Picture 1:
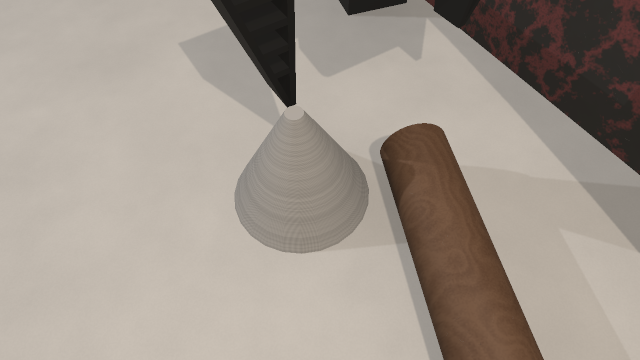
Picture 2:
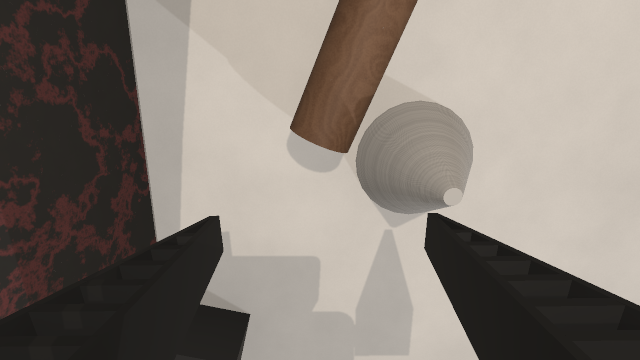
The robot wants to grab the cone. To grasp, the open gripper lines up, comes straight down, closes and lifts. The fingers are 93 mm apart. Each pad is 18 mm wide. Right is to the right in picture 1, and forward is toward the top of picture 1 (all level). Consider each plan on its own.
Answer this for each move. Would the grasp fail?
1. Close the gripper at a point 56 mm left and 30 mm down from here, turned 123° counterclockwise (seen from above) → Yes.
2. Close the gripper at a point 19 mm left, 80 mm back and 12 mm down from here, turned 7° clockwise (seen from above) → Yes.
